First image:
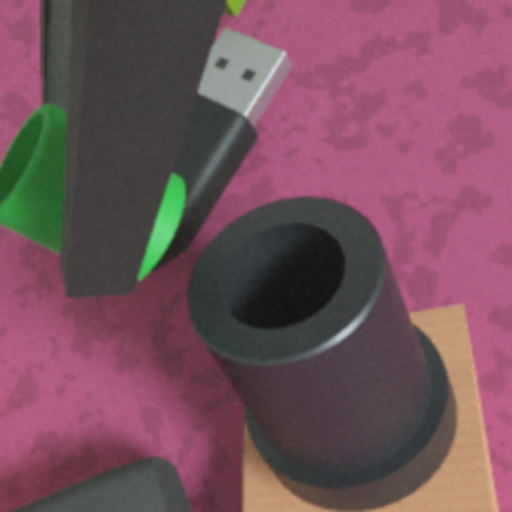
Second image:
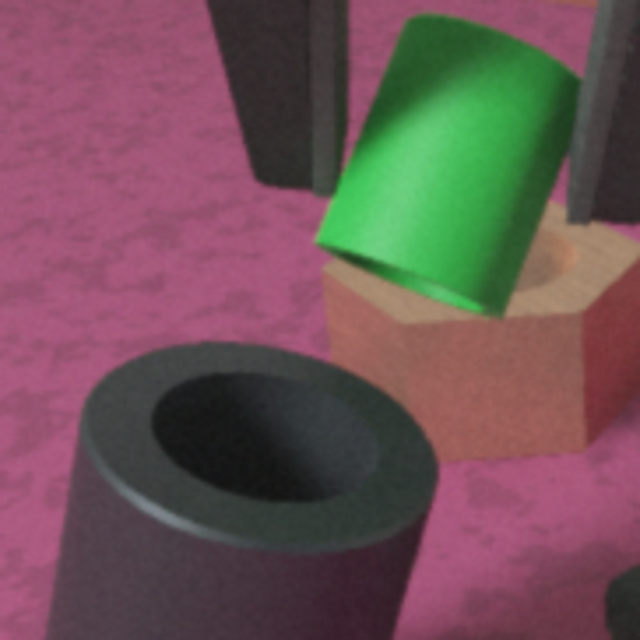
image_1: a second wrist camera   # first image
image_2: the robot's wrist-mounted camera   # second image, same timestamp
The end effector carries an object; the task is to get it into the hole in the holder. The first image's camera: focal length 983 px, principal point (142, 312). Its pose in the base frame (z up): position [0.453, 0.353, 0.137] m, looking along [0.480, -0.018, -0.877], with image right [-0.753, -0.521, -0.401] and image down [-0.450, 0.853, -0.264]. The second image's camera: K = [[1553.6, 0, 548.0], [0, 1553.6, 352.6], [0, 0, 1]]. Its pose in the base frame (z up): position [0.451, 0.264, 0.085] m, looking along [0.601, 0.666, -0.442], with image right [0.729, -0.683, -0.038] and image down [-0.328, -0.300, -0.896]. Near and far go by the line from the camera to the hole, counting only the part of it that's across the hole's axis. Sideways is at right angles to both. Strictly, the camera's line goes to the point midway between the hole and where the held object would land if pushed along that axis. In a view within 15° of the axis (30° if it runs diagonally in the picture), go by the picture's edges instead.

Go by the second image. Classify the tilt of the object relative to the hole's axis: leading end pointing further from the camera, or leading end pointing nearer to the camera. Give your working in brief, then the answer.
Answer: If it were straight, the object would be seen about 63° from end-on
It's seen about 95° from end-on
Its rear end leans 95 - 63 = 32° further from the camera, so its leading end points nearer to the camera
Final answer: Nearer
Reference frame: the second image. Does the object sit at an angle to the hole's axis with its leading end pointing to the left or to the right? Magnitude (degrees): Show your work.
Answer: Leading end at (409, 281)
10 mm back along its center line: (462, 147)
If it were straight, that would be at (444, 150)
The difference has a component of 20.0 px to the right
At about 14.93 px/mm, that's 20.0 / 14.93 = 1.3 mm
Its rear end leans asin(1.3 / 10) = 7° that way, so its leading end points to the left
Final answer: Left, 7°
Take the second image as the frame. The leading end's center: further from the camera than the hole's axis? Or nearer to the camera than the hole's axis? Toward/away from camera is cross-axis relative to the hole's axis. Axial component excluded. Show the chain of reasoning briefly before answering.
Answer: The second image: leading end at (409, 281), hole at (266, 434)
The first image: leading end at (148, 230), hole at (281, 274)
Let g be the gap along the axis, d the offset away from the second image's camera, and s the offset to the right in the second image
s ≈ 6.6 mm
In the second image it looks 12.2 mm out along the axis: 0.83 g + 0.55 d - 0.02 s = 12.2
In the first image it looks -10.9 mm across the axis (right is positive): -0.98 d + 0.21 s = -10.9
Solving: g = 6.6 mm, d = 12.5 mm
Final answer: Further
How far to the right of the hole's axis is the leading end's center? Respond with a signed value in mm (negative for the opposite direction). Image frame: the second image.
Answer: 6.6
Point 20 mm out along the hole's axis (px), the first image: (218, 152)
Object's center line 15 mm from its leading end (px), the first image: (32, 168)
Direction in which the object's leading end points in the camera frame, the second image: [-0.36, 0.93, -0.08]
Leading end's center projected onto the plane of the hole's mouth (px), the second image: (388, 361)
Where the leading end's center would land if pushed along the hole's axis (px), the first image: (170, 264)
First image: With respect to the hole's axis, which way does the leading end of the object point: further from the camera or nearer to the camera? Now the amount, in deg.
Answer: Nearer, 18°
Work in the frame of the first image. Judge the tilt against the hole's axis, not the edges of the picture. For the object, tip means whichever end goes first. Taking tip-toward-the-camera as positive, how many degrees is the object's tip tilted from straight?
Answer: 18 degrees
